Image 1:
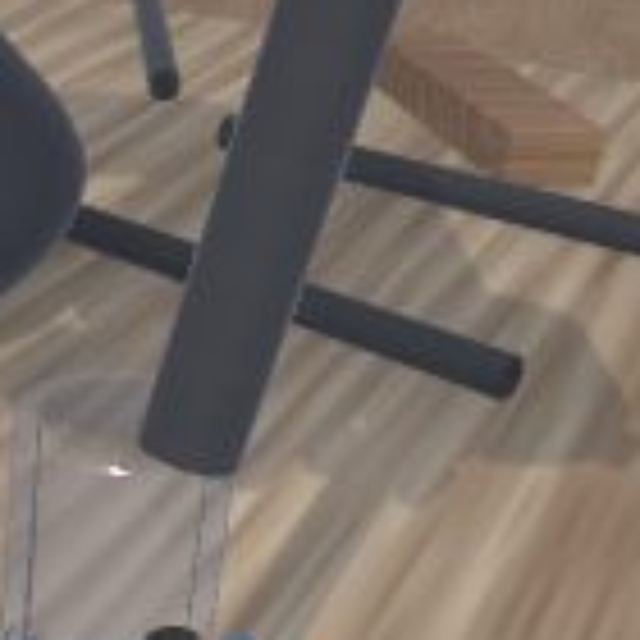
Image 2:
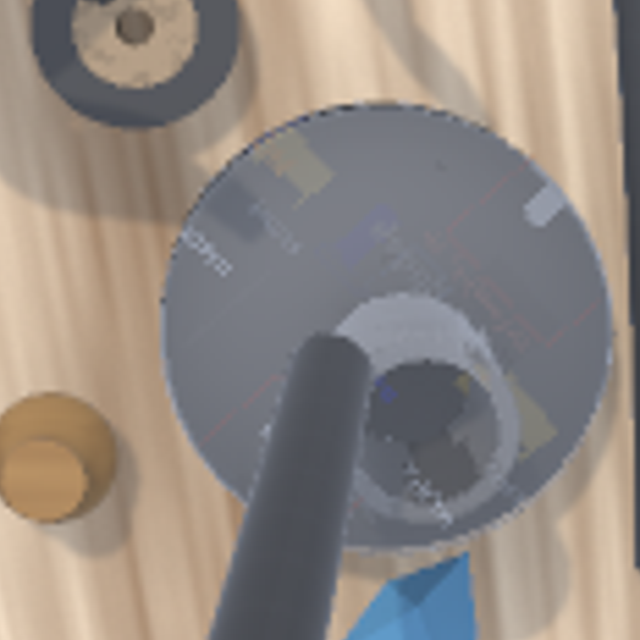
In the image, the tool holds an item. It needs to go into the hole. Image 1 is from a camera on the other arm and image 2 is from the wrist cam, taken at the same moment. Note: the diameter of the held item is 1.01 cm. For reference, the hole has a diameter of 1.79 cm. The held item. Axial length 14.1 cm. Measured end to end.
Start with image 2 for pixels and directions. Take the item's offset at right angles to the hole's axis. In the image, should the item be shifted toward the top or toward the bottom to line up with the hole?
Toward the bottom
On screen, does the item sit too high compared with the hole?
Yes
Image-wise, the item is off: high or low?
High
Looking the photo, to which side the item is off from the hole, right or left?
Left
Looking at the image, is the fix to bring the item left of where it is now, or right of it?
The fix is to bring it right.
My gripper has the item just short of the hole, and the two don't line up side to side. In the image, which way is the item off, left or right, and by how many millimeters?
Left, 12.0 mm
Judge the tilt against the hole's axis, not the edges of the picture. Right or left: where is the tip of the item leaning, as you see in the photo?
right
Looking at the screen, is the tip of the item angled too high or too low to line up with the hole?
Too high
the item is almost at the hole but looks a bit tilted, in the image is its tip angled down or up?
its tip is angled up.
